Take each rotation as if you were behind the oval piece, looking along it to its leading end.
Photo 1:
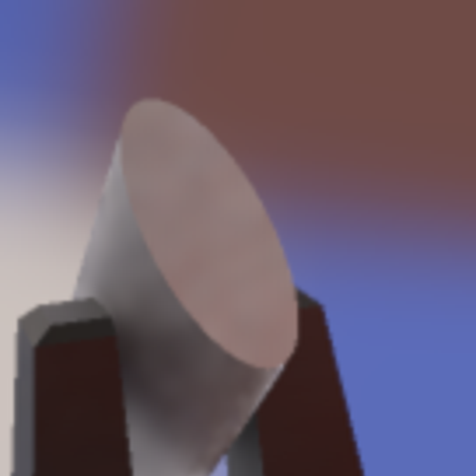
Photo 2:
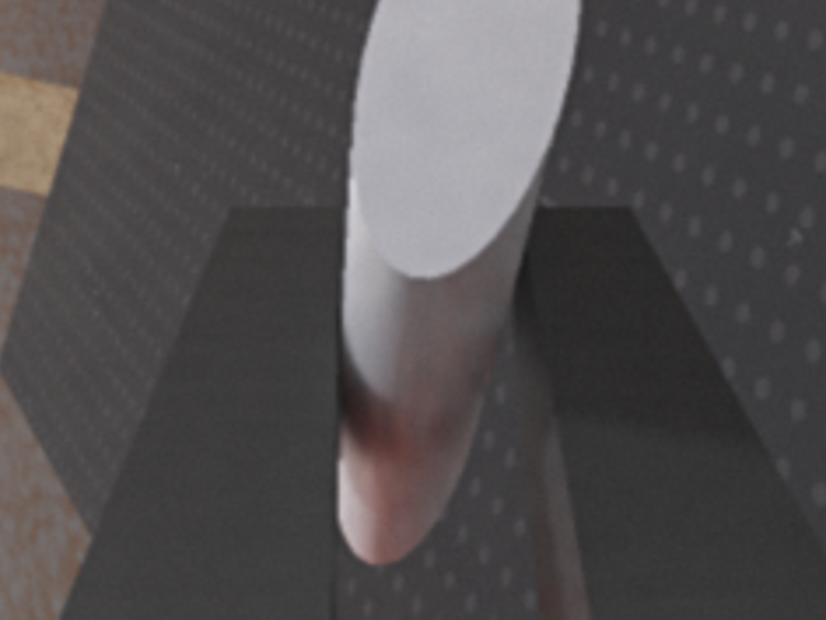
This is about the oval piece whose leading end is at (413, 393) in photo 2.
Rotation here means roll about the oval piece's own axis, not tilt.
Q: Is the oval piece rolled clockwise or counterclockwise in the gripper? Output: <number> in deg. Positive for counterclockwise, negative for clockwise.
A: -15
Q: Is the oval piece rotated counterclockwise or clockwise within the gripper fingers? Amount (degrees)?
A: Clockwise, 15°
